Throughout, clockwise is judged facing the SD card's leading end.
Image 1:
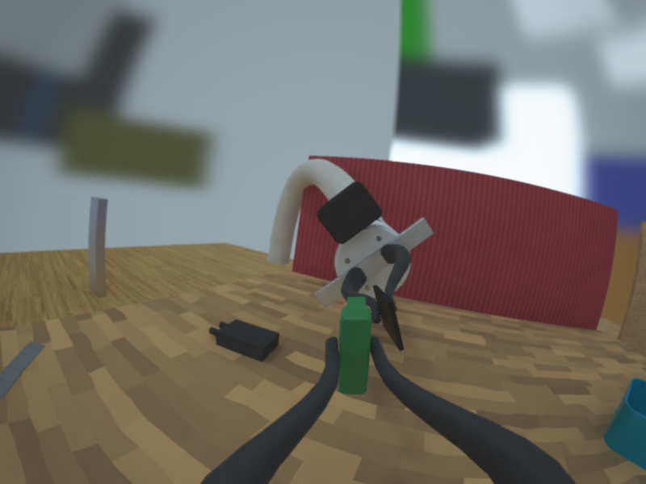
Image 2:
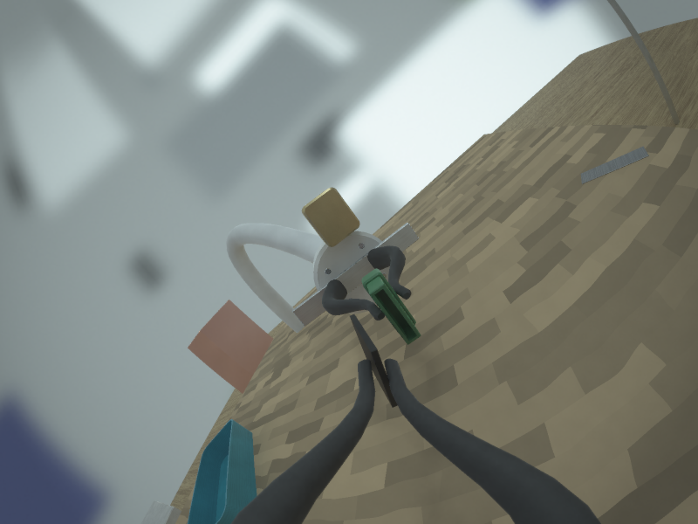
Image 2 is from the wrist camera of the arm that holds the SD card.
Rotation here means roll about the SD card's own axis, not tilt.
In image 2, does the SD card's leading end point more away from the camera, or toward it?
away
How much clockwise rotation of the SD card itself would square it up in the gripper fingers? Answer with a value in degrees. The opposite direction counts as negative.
-20
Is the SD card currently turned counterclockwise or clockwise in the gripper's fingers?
clockwise
